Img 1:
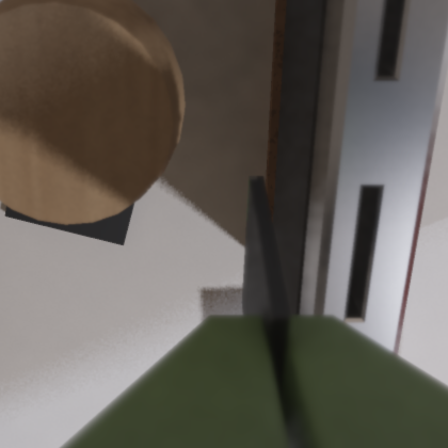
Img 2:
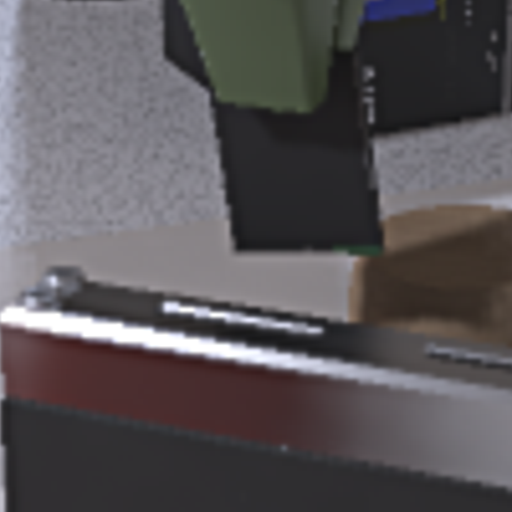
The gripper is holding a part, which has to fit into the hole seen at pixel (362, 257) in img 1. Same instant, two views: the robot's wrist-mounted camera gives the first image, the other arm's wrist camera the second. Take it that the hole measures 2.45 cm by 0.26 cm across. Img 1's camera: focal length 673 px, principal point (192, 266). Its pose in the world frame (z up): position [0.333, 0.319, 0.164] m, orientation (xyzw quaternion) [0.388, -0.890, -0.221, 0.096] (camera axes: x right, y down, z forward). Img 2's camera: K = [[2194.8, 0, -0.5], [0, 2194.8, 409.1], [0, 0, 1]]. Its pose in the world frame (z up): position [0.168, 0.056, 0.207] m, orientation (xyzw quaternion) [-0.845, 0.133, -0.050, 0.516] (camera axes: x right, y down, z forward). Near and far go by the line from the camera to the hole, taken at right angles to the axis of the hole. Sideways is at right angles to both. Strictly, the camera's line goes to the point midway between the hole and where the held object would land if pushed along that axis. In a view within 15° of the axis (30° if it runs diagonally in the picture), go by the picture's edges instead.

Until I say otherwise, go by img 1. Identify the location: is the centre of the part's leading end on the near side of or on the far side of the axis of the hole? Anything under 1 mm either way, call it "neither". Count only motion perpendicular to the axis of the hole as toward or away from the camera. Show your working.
Img 1: leading end at (251, 242), hole at (362, 257)
Img 2: leading end at (308, 252), hole at (236, 320)
Let g be the gap along the axis, d the offset away from img 1's camera, and s the offset to the right in img 1
s ≈ -16.0 mm
In img 1 it looks -9.4 mm out along the axis: 0.51 g + 0.85 d + 0.12 s = -9.4
In img 2 it looks 10.4 mm out along the axis: 0.9 g - 0.43 s = 10.4
Solving: g = 3.9 mm, d = -11.1 mm
So: Near side

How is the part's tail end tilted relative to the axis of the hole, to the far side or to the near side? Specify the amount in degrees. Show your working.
If it were straight, the part would be seen about 26° from end-on
It's seen about 35° from end-on
Its tail end leans 35 - 26 = 9° to the far side, so its leading end points to the near side
So: Far side, 9°

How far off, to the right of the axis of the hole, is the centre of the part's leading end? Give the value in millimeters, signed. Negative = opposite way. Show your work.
Leading end at (251, 242), hole at (362, 257)
Gap along the axis ≈ 4.0 mm
Pushed straight in, it lands at (249, 232)
Its miss has a component of 98.7 px left
Scale that way ≈ 6.18 px/mm
Offset = 98.7 / 6.18 = 16.0 mm
So: -16.0

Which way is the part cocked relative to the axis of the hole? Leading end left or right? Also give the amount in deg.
Right, 3°

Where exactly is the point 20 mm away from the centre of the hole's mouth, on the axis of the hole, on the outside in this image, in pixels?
(394, 322)

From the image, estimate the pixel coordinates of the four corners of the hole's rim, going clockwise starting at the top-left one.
(363, 187), (380, 187), (361, 319), (346, 319)

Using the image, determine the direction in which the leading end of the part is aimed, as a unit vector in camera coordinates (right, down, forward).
[-0.01, -0.59, 0.80]

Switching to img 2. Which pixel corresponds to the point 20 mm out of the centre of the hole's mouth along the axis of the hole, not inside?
(235, 196)

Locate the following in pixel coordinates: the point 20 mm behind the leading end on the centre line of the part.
(291, 129)

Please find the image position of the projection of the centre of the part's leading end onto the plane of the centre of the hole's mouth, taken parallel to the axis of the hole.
(308, 276)
